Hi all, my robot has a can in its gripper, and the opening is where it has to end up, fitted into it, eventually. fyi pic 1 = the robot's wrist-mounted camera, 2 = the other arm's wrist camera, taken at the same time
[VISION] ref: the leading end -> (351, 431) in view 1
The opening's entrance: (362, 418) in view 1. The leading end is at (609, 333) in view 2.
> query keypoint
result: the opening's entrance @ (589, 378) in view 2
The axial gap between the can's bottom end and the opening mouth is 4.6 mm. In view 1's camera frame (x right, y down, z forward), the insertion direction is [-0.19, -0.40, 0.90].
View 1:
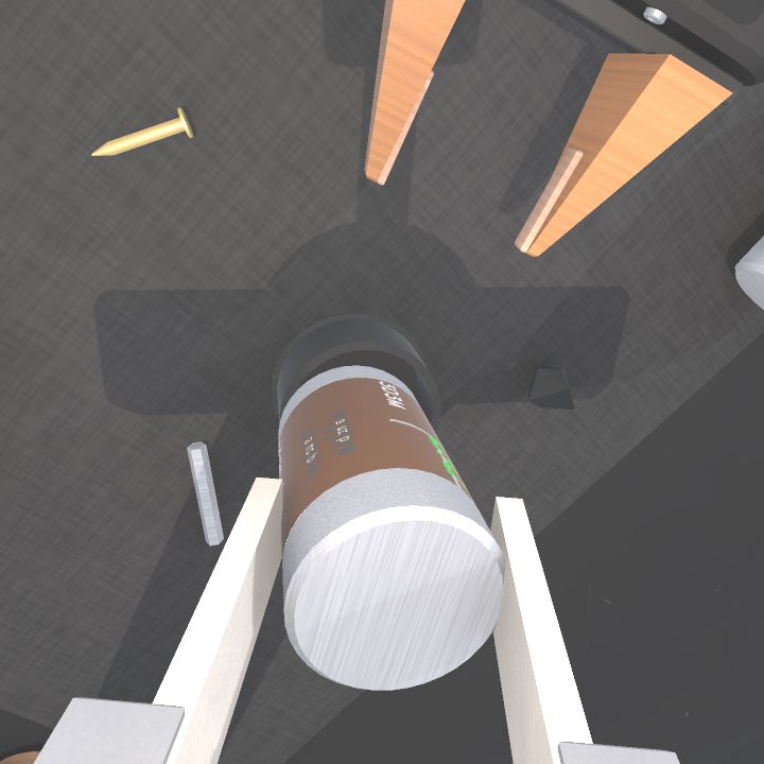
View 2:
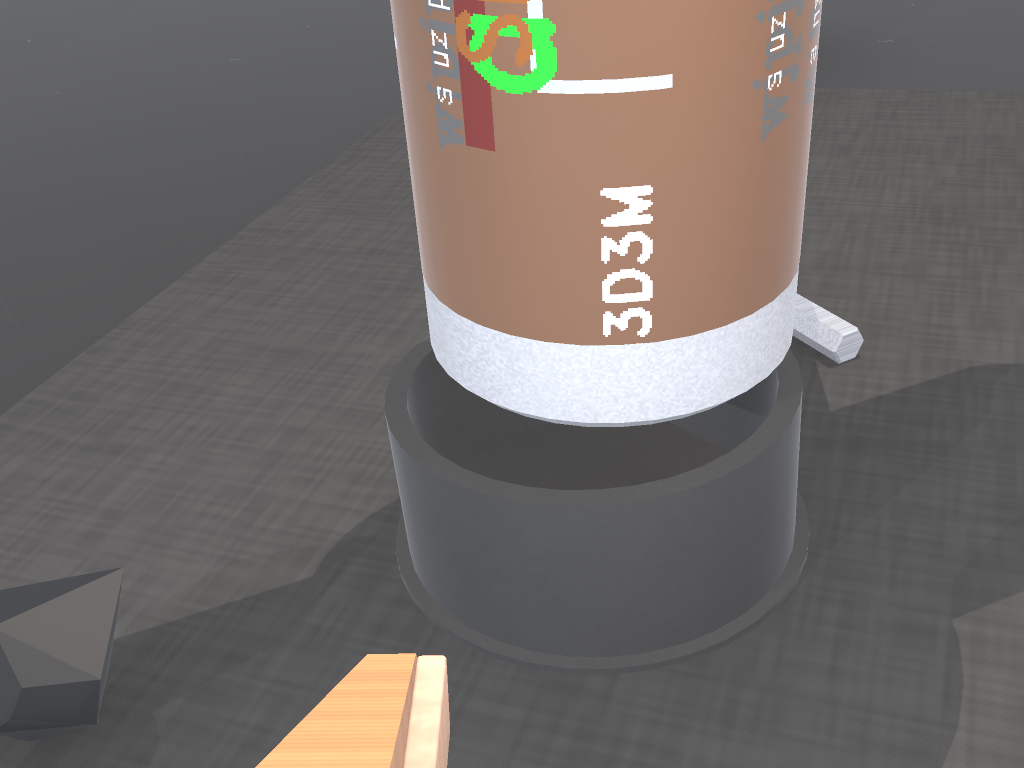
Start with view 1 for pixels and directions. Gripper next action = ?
Tilt the can's back end 2° farther from the camera, pivoting on its leading end. Move the can 4.9 mm right and 0.9 mm closer to the camera. Then slide it straight in.
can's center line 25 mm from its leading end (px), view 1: (361, 468)
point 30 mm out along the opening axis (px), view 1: (378, 463)
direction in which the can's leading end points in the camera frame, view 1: [-0.17, -0.37, 0.91]
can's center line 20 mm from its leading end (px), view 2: (607, 197)
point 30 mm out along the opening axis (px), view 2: (576, 168)
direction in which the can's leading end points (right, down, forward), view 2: [0.06, 0.84, 0.54]
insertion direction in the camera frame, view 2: [0.09, 0.85, 0.52]
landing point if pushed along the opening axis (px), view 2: (610, 362)
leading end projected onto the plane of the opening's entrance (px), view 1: (349, 424)
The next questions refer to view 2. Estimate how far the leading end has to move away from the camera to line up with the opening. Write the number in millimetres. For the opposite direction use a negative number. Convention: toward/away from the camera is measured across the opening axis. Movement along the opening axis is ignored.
-3.9
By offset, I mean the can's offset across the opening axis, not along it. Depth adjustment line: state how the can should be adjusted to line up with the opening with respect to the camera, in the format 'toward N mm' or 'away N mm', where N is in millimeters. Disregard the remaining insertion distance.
toward 3.9 mm
